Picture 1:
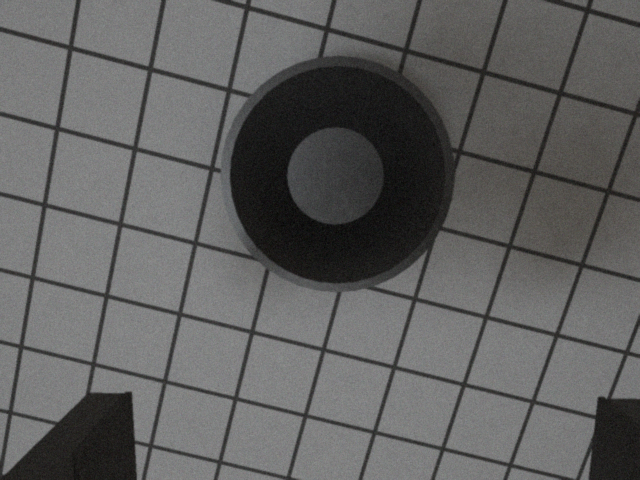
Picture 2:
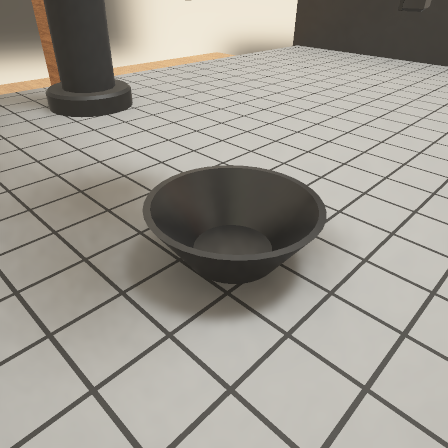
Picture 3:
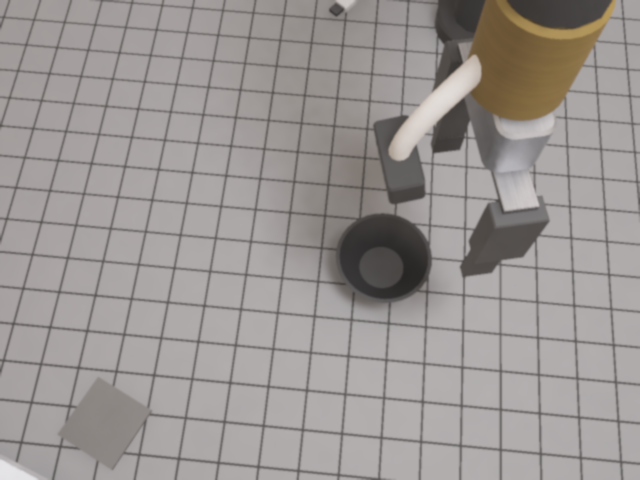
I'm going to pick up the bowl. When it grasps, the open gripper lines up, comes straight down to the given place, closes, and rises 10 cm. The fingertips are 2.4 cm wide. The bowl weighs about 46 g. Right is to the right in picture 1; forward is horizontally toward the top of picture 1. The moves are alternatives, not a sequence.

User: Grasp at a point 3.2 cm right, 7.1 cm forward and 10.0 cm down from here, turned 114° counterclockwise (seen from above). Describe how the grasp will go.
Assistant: It slips out as the fingers close.

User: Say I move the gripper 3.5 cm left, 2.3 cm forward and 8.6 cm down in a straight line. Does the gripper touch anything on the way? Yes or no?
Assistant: Yes

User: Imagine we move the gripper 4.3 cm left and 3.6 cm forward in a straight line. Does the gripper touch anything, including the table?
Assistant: No

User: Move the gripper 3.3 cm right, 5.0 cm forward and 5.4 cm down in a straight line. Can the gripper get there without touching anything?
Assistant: Yes.

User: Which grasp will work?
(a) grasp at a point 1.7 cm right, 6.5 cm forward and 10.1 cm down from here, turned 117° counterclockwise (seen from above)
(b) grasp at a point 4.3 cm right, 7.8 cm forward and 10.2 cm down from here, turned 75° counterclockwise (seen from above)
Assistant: (a)

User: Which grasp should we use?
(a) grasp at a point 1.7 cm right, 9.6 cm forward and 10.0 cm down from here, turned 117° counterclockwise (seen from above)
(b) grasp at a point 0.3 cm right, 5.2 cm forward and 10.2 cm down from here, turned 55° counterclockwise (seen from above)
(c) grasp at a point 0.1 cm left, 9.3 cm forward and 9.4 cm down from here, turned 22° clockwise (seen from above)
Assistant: (b)
